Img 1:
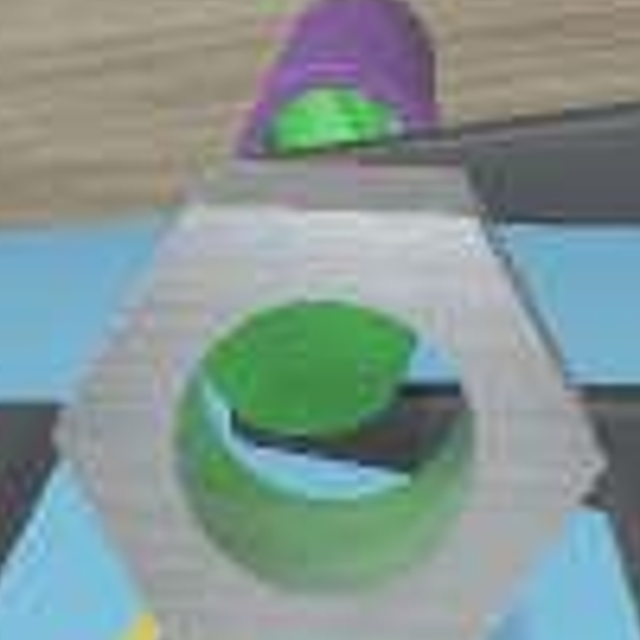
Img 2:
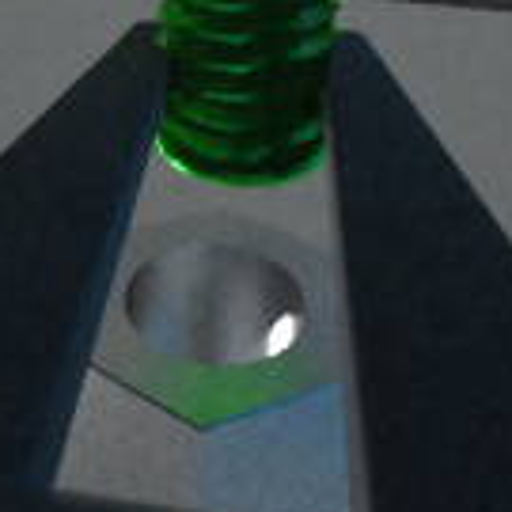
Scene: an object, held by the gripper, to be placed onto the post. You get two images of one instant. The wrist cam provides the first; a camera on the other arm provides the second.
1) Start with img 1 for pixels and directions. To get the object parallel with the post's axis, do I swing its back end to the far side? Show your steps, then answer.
If it were straight, the object would be seen about 19° from end-on
It's seen about 17° from end-on
Its back end leans 19 - 17 = 2° to the near side, so its leading end points to the far side
So: Yes
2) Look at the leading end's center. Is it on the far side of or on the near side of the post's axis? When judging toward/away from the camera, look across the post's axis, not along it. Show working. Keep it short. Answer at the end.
Img 1: leading end at (333, 371), post at (303, 331)
Img 2: leading end at (215, 299), post at (243, 142)
Let g be the gap along the axis, d the offset away from img 1's camera, and s the offset to the right in img 1
s ≈ 3.5 mm
In img 1 it looks 2.9 mm out along the axis: 0.31 g + 0.95 d - 0.03 s = 2.9
In img 2 it looks 19.9 mm out along the axis: 0.87 g - 0.06 d + 0.49 s = 19.9
Solving: g = 20.7 mm, d = -3.6 mm
So: Near side
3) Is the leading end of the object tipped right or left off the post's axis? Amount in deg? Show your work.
Leading end at (333, 371)
20 mm back along its center line: (325, 447)
If it were straight, that would be at (321, 453)
The difference has a component of 2.4 px right
At about 12.57 px/mm, that's 2.4 / 12.57 = 0.2 mm
Its back end leans asin(0.2 / 20) = 1° that way, so its leading end points left
So: Left, 1°
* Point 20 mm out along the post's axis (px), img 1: (289, 398)
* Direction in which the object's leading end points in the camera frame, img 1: [0.08, -0.09, 0.99]
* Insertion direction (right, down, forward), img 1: [0.09, -0.12, 0.99]
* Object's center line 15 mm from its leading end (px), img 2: (208, 399)
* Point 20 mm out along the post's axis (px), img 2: (239, 277)
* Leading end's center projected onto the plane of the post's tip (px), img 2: (219, 157)
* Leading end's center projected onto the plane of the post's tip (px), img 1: (342, 305)
